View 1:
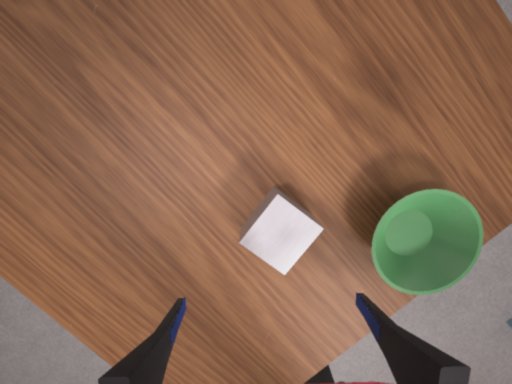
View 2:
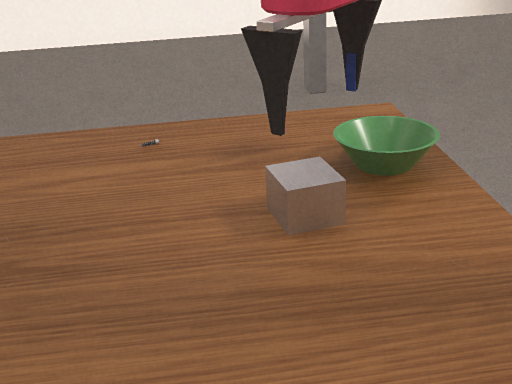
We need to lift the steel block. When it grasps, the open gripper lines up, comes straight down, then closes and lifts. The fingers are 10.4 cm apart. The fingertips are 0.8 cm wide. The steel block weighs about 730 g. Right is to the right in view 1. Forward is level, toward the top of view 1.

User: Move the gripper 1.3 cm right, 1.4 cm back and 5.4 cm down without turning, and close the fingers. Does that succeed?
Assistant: No.
